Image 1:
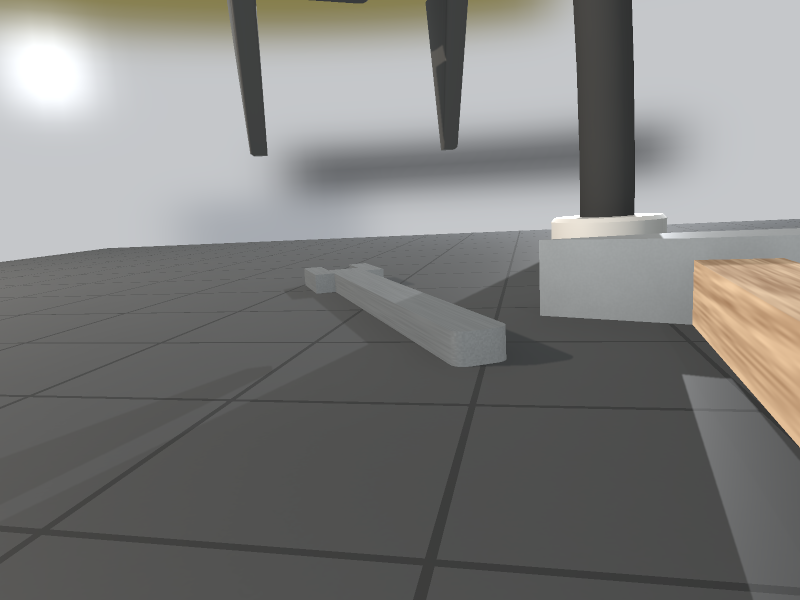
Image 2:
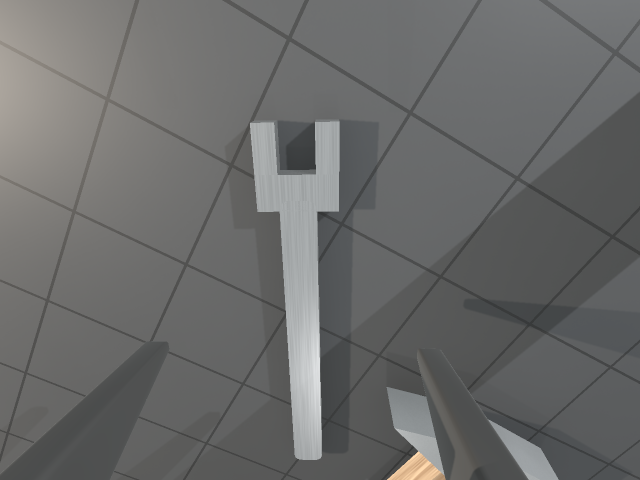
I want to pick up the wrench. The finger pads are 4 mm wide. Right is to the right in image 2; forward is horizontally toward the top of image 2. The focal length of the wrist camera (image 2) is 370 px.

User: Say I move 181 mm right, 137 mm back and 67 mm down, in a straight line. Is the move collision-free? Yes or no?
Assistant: No

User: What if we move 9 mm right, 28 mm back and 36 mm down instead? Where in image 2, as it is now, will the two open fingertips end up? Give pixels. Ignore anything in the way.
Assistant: (233, 343) and (413, 347)

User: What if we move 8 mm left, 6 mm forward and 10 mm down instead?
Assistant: (153, 309) and (387, 315)

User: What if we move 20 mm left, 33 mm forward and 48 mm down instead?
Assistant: (153, 196) and (347, 200)

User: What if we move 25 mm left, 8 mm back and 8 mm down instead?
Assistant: (109, 349) and (334, 355)

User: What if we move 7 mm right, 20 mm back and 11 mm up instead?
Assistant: (187, 423) and (442, 431)

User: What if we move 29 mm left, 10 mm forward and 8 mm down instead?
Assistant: (84, 303) and (323, 308)

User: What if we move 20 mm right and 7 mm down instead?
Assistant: (238, 332) and (474, 338)
